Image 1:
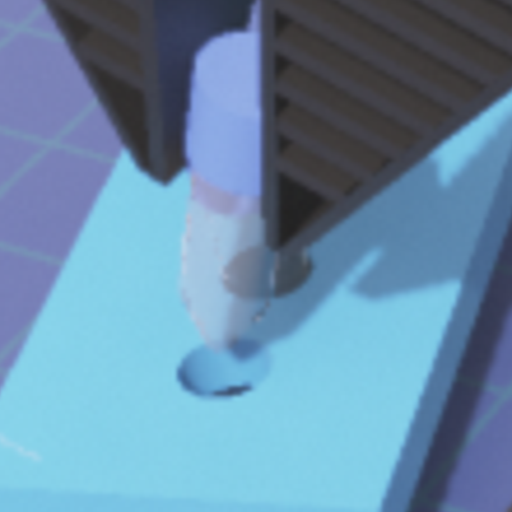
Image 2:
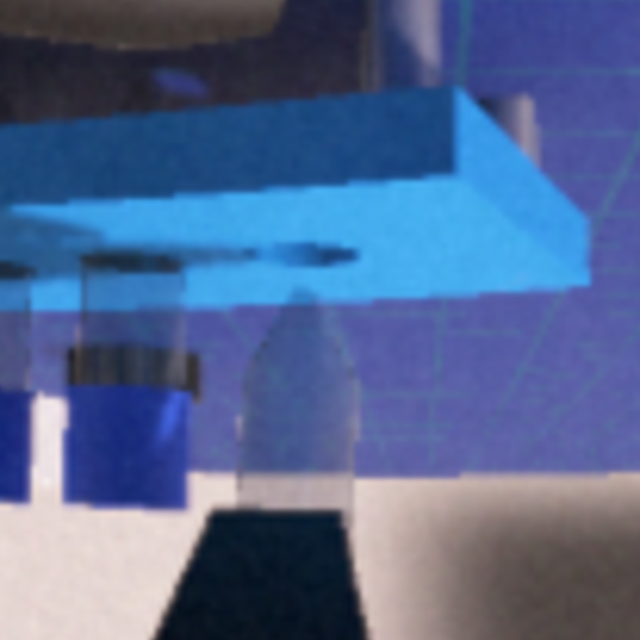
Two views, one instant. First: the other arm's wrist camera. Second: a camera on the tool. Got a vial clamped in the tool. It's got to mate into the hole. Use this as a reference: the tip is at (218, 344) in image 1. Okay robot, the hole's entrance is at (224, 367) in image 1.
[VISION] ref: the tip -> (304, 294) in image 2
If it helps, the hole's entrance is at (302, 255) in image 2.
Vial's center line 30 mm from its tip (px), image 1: (250, 111)
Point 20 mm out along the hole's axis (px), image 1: (178, 191)
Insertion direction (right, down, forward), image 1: [0.04, 0.68, 0.73]
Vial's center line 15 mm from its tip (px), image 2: (295, 480)
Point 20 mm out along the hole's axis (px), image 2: (298, 522)
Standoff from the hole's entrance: 3.0 mm
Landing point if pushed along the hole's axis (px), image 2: (305, 254)
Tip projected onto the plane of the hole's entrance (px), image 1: (224, 369)
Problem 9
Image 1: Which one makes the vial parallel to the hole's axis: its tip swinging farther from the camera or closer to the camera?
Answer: Closer
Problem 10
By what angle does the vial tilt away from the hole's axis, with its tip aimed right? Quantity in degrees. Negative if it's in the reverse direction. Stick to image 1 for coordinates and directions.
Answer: -14
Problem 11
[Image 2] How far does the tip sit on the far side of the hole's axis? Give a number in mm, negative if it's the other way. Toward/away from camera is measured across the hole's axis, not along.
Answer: -0.2
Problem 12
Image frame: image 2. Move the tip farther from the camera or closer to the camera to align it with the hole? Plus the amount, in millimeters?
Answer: Farther, 0.2 mm
